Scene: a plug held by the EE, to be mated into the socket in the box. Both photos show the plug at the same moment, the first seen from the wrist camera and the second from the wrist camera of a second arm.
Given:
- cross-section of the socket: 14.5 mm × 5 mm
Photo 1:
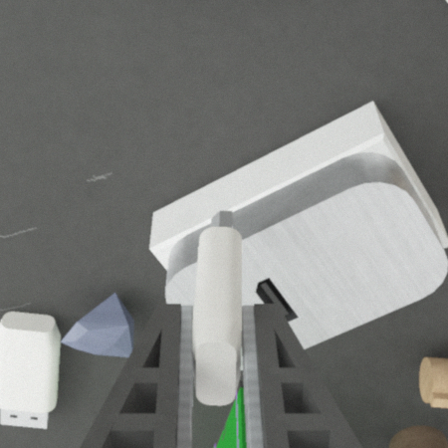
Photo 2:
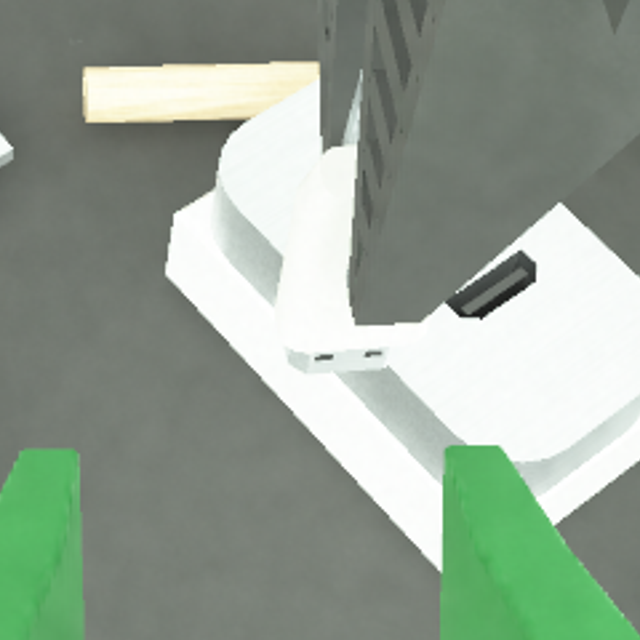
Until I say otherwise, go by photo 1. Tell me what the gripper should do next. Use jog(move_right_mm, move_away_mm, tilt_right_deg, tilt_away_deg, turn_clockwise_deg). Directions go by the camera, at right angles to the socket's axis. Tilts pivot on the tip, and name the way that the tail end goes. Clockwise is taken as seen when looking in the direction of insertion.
jog(11.3, 25.0, 2, 2, -32)
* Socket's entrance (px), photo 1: (275, 301)
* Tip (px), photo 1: (221, 236)
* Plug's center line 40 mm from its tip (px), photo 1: (216, 370)
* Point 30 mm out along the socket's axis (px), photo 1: (284, 401)
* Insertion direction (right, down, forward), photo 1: [0.01, -0.49, 0.87]
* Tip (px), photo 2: (341, 356)
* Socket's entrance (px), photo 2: (495, 287)
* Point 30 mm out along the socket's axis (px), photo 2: (550, 150)
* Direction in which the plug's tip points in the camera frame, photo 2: [-0.06, 0.53, 0.85]
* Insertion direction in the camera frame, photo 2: [-0.09, 0.56, 0.82]
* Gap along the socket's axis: 7 mm
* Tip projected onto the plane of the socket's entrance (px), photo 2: (333, 383)
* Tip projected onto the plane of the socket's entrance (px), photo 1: (221, 218)

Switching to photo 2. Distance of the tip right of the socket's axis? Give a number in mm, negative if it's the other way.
-16

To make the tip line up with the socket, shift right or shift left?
Right
